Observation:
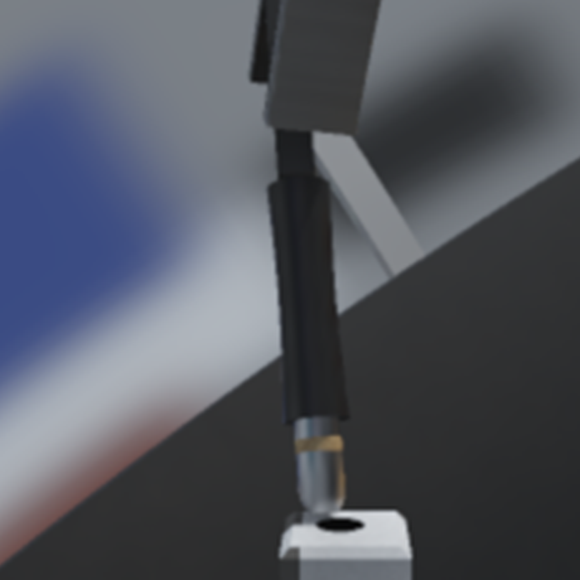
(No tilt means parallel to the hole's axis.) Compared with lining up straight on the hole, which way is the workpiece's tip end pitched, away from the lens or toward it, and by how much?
Toward the lens, 21°
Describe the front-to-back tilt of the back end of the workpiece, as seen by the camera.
Leaning away from the camera
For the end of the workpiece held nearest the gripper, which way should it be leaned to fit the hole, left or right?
right
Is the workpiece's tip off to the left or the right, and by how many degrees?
The right, 4°
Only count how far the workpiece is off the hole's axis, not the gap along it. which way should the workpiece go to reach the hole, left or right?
right
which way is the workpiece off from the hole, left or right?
left
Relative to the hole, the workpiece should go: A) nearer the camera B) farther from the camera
A
